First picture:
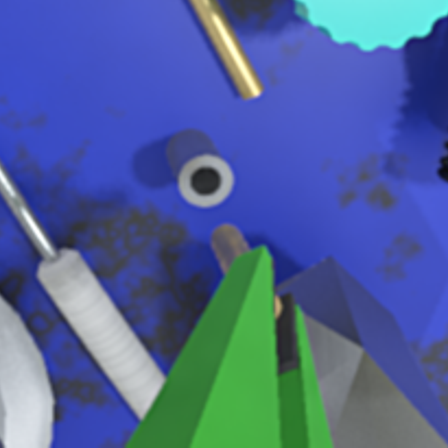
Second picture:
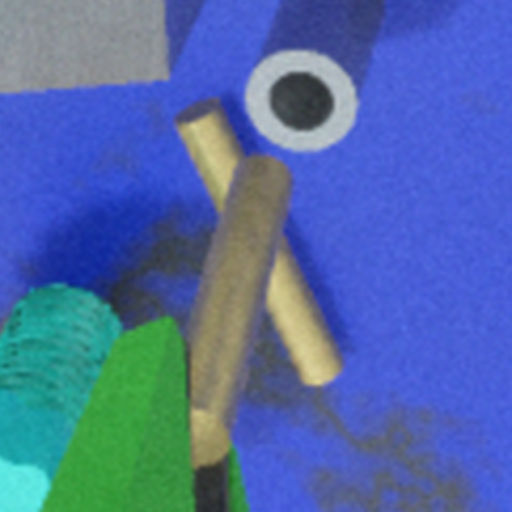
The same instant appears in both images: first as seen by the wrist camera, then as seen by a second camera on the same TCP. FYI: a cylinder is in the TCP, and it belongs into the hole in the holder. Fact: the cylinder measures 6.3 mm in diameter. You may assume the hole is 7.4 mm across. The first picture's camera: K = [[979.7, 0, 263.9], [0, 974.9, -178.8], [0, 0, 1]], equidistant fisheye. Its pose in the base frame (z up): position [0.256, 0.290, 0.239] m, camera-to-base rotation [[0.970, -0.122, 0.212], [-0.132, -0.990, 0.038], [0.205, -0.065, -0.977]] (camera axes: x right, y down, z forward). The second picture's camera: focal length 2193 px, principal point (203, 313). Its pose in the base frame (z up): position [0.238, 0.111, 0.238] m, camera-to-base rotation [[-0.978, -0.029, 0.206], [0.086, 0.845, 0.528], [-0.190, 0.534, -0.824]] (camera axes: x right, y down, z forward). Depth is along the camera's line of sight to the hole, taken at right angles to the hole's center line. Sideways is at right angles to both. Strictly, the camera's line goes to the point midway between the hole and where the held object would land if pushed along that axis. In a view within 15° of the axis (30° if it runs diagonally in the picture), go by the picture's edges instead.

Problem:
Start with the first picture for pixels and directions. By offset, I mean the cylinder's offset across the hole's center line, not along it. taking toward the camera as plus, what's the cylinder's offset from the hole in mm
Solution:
-4.1 mm
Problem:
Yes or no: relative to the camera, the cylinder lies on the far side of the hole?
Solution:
Yes
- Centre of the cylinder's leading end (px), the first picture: (225, 238)
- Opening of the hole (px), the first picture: (205, 181)
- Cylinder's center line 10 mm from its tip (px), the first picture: (233, 253)
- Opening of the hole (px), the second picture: (301, 101)
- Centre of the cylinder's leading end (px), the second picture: (263, 181)
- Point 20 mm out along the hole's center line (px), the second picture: (271, 190)
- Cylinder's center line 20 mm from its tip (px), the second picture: (230, 299)
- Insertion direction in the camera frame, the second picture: [0.19, -0.53, 0.82]
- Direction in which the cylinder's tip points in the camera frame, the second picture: [0.17, -0.58, 0.79]
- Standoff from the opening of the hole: 2.62 cm
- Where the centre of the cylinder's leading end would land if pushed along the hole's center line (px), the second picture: (303, 64)
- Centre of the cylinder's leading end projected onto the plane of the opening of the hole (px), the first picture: (206, 199)
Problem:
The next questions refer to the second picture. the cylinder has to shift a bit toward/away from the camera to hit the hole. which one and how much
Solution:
away, 4.4 mm
